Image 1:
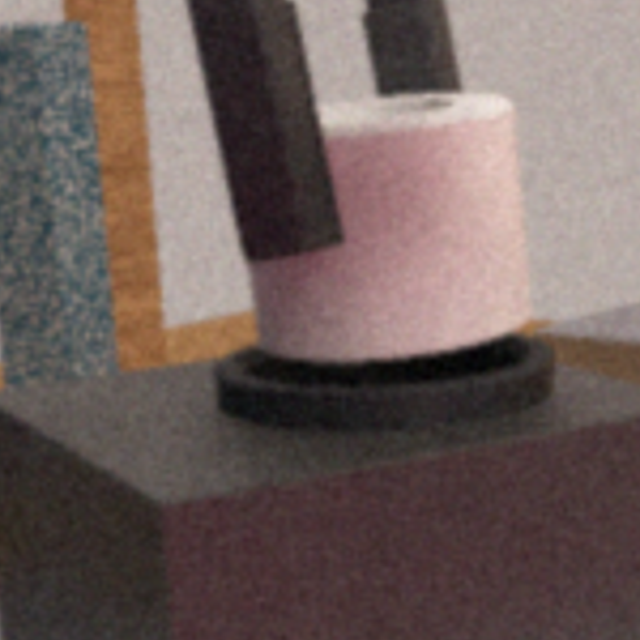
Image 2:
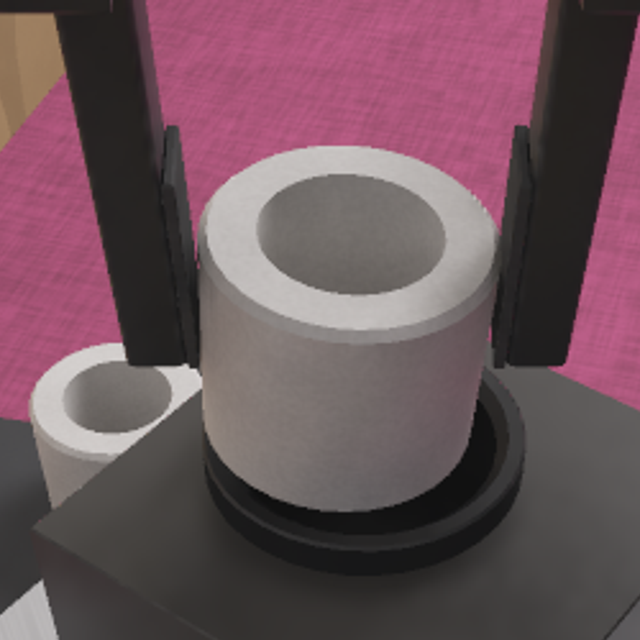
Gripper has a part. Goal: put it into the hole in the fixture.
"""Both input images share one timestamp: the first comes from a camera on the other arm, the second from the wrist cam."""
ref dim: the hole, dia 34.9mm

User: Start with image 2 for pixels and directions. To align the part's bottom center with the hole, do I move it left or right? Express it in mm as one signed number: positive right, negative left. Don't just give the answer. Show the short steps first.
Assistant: Bottom at x=337, y=411, hole at x=364, y=430
Gap along the axis ≈ 3.1 mm
Pushed straight in, it lands at x=338, y=430
Its miss has a component of 26.0 px left
Scale that way ≈ 7.64 px/mm
Offset = 26.0 / 7.64 = 3.4 mm
Answer: +3.4
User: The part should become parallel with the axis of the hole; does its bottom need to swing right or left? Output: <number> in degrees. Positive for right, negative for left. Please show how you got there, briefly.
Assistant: Bottom at x=337, y=411
20 mm back along its center line: x=347, y=283
If it were straight, that would be at x=337, y=278
The difference has a component of 10.6 px right
At about 8.55 px/mm, that's 10.6 / 8.55 = 1.2 mm
Its tail end leans asin(1.2 / 20) = 3° that way, so its bottom points left
Answer: +3
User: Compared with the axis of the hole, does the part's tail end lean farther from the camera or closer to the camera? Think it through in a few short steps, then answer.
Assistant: If it were straight, the part would be seen about 49° from end-on
It's seen about 47° from end-on
Its tail end leans 49 - 47 = 2° closer to the camera, so its bottom points farther from the camera
Answer: Closer
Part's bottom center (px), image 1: x=395, y=325
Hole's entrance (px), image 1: x=385, y=354
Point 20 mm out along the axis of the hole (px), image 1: x=376, y=194
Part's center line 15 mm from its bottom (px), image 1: x=381, y=207
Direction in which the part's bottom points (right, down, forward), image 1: [0.09, 0.95, 0.29]
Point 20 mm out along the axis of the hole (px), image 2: x=365, y=301
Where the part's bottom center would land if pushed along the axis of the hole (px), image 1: x=396, y=349
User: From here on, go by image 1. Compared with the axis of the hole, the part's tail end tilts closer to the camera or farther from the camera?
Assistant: Closer
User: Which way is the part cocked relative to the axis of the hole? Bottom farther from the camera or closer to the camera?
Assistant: Farther
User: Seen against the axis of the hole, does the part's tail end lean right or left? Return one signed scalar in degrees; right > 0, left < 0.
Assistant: -4
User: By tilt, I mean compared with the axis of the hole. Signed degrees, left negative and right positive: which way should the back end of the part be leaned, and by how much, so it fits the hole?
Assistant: +4°
